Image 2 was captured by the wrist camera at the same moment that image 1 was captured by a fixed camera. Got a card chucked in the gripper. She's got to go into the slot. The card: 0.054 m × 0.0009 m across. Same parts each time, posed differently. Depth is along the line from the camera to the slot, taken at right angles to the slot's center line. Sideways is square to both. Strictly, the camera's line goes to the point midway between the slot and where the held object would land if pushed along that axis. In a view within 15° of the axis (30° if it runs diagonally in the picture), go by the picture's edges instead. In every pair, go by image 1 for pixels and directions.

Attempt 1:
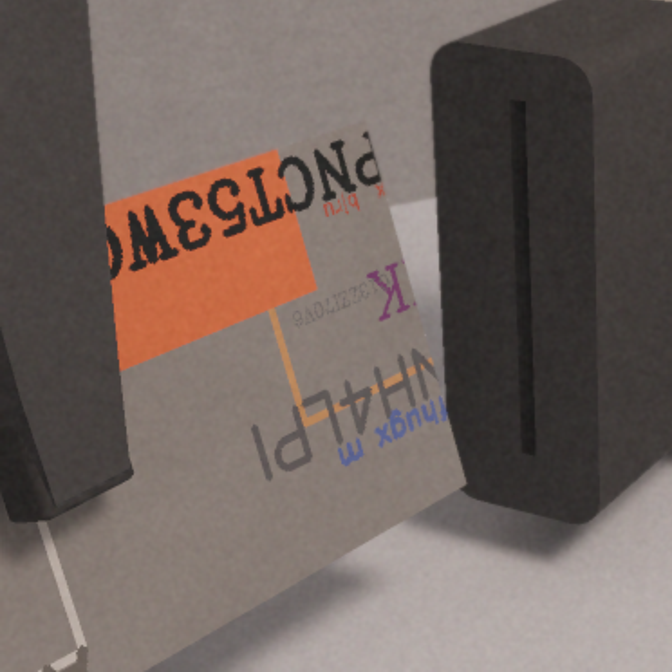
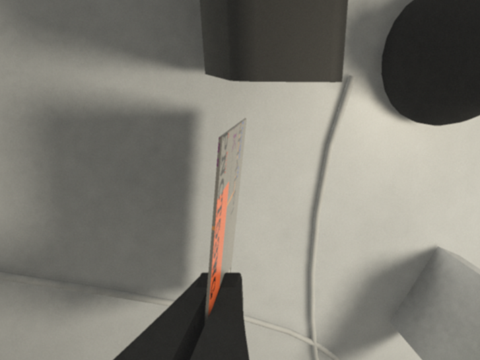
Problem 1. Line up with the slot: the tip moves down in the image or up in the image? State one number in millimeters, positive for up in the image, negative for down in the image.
-5.3
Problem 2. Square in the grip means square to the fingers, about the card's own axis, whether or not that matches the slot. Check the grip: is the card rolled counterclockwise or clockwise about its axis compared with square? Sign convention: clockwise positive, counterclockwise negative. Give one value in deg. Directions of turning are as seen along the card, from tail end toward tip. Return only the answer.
0
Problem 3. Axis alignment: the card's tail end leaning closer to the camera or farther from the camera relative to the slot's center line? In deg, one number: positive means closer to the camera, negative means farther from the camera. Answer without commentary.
-6
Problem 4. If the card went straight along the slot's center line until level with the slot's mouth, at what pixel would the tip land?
(471,272)
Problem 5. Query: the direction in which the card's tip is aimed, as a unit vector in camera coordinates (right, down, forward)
[0.53, -0.28, 0.80]

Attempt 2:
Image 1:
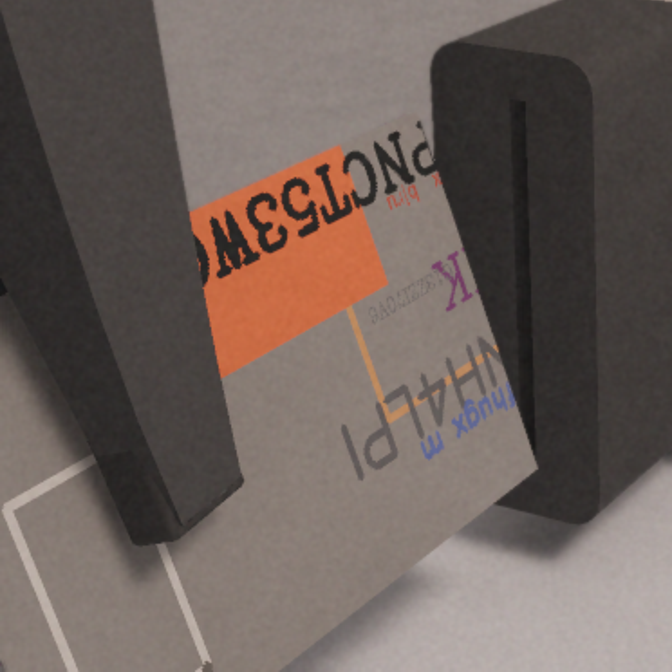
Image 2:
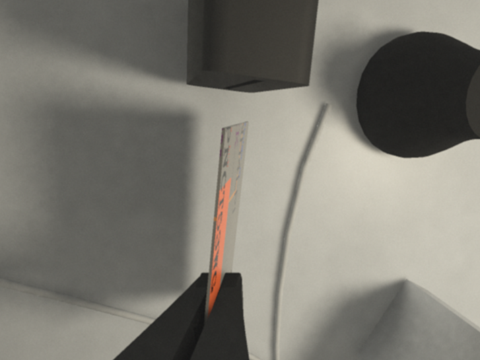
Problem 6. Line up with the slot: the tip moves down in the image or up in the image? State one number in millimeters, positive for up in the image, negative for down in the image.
-2.3
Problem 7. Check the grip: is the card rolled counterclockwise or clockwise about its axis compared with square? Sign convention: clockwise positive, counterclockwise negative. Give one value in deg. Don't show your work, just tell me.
0
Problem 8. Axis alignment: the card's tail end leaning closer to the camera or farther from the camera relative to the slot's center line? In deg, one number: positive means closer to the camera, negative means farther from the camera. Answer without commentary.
-3
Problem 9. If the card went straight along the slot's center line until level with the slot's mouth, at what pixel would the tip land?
(522,265)
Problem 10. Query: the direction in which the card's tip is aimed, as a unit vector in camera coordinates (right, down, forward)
[0.44, -0.33, 0.84]

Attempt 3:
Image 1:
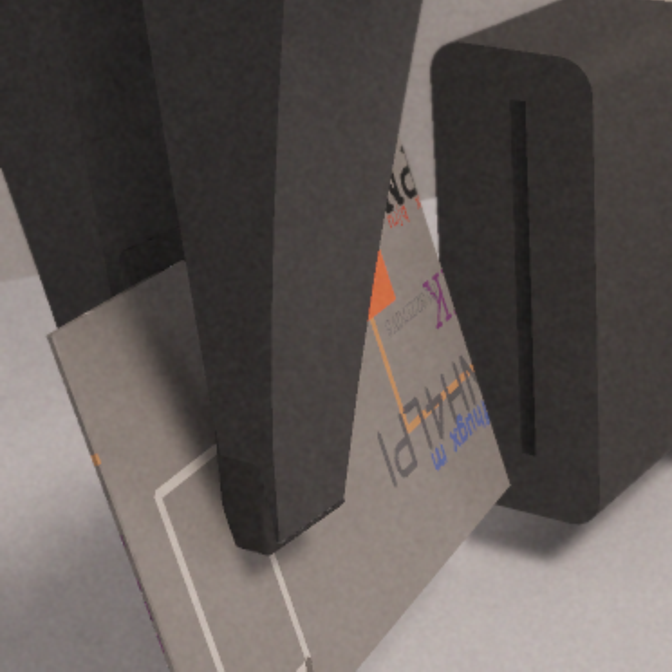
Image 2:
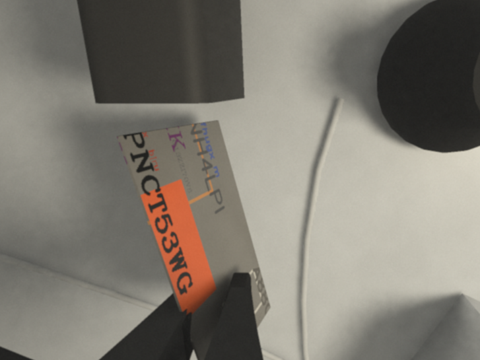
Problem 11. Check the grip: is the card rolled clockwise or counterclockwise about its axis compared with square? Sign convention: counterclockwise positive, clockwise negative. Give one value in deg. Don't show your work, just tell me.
18
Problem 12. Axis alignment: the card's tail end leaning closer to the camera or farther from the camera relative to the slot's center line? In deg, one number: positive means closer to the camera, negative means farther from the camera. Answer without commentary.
13
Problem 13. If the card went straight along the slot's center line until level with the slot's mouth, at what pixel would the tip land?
(485,294)
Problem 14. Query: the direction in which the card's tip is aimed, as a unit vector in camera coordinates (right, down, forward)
[0.18, -0.27, 0.95]

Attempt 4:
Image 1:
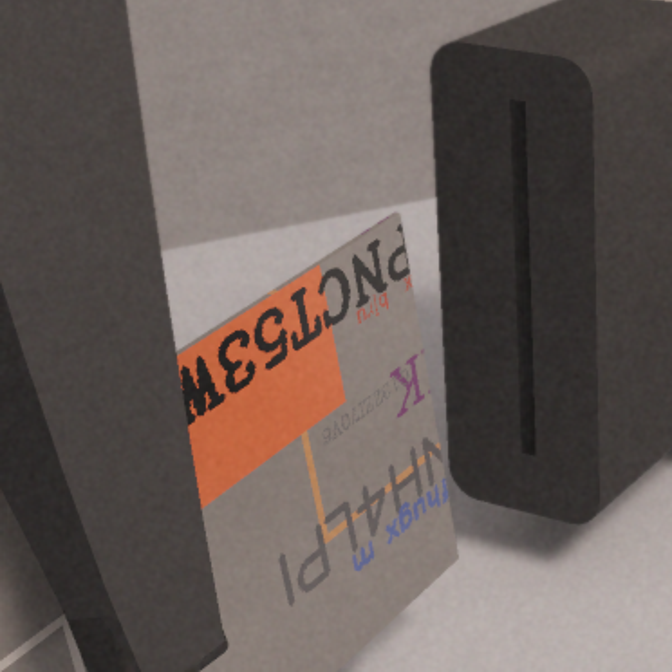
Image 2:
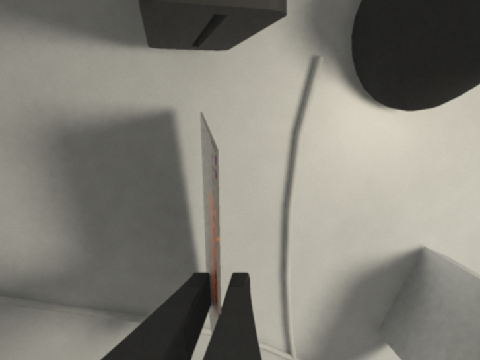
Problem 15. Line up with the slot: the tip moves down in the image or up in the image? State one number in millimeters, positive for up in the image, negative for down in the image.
5.7
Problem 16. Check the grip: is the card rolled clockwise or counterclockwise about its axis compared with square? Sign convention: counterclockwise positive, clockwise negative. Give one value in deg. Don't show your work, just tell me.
-16
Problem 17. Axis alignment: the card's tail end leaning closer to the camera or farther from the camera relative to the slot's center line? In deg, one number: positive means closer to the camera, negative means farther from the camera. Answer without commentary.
-5
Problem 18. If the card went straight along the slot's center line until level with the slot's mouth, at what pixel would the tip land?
(522,329)
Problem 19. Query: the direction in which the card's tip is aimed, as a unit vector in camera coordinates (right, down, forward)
[0.44, -0.40, 0.81]

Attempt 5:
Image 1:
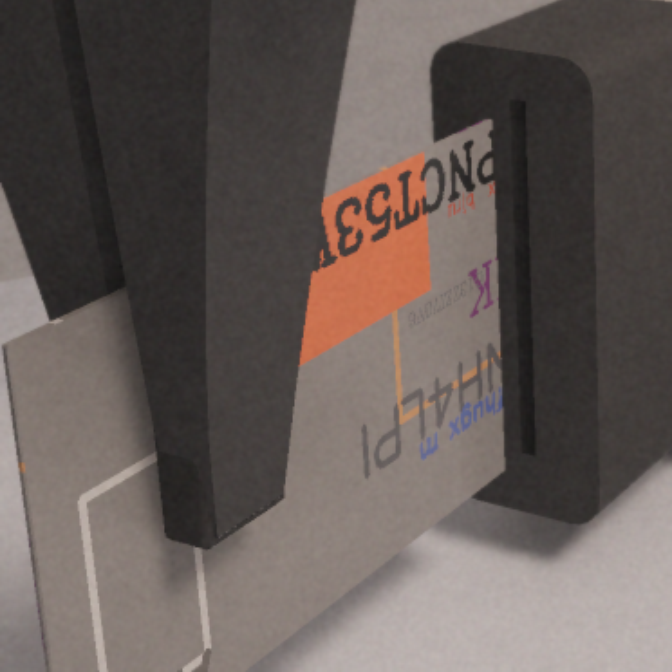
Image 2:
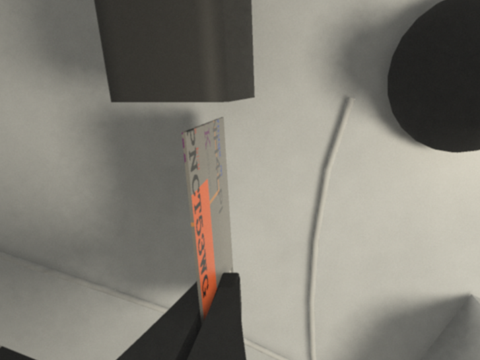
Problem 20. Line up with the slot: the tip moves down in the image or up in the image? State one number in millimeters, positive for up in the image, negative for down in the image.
0.0
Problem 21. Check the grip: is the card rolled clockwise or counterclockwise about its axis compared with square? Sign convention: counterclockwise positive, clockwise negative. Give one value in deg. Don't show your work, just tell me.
0
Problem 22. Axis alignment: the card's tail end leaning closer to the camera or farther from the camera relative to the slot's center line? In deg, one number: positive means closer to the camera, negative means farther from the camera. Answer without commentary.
0
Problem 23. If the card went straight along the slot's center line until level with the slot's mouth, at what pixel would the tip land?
(523,283)
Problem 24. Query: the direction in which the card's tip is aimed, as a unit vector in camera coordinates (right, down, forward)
[0.40, -0.30, 0.86]
